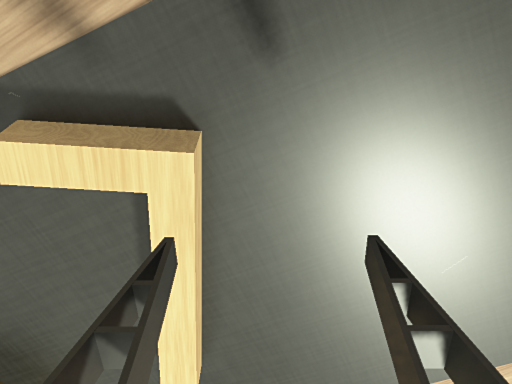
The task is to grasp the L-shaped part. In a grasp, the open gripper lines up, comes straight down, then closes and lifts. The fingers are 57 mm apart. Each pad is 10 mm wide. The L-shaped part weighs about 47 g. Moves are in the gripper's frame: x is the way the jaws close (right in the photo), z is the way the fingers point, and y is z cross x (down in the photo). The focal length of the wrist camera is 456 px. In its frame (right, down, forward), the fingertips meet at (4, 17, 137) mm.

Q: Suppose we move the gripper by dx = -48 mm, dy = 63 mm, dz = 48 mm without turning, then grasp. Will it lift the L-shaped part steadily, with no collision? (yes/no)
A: yes
